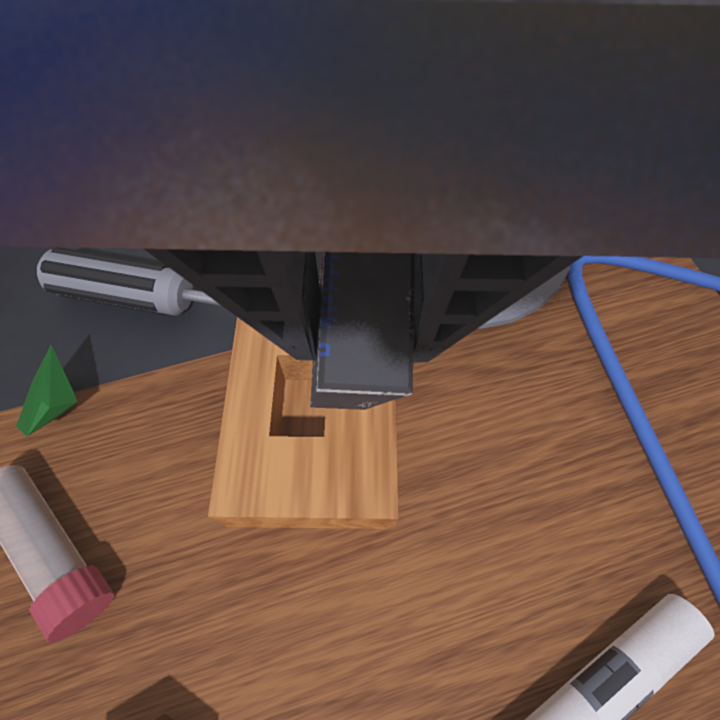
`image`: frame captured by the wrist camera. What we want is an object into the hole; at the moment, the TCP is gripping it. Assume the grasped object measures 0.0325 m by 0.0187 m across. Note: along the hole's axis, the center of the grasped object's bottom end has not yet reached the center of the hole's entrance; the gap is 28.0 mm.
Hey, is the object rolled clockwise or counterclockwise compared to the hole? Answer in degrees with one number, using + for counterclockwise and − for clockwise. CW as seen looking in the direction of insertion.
0
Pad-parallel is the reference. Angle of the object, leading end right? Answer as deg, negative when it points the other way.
-7
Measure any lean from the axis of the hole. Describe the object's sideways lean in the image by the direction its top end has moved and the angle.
Right, 3°
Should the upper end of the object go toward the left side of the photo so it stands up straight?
Yes
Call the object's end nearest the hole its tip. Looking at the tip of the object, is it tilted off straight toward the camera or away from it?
Away
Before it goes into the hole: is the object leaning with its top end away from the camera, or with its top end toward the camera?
toward
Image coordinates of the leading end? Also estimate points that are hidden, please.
x=339, y=362
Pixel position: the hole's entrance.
x=299, y=394
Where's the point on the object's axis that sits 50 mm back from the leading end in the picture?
x=355, y=333
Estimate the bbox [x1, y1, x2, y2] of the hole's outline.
[268, 354, 328, 437]
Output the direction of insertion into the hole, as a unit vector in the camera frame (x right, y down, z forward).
[-0.01, 0.44, 0.90]
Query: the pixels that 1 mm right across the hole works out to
2.5
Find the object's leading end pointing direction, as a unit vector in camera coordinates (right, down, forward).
[-0.13, 0.14, 0.98]
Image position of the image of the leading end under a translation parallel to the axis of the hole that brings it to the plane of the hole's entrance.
x=342, y=393
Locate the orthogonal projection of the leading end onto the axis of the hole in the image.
x=290, y=363
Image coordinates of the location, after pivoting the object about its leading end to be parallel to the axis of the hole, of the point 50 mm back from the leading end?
x=332, y=275
